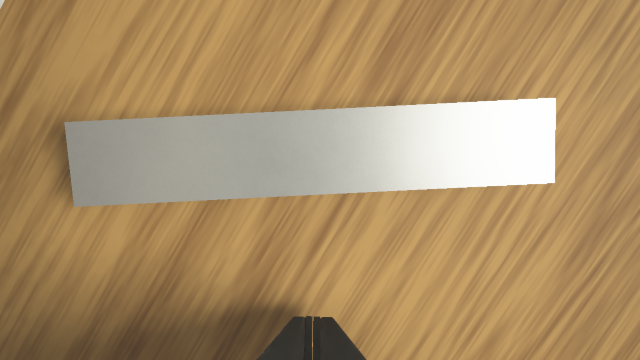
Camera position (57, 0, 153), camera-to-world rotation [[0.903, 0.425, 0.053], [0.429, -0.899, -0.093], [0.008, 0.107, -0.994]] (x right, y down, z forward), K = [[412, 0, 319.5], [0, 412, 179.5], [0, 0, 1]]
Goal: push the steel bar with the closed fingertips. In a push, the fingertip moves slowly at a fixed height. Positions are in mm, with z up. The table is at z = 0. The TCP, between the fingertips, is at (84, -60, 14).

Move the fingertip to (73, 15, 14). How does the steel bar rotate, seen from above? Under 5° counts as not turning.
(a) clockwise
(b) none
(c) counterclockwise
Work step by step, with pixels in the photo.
The push goes from (312, 325) to (377, 113).
In the photo, it goes mostly up.
The center of mass is at (312, 151).
The push's line passes right of the center of mass.
Pushing up, right of the center of mass, turns it counterclockwise.
Answer: c
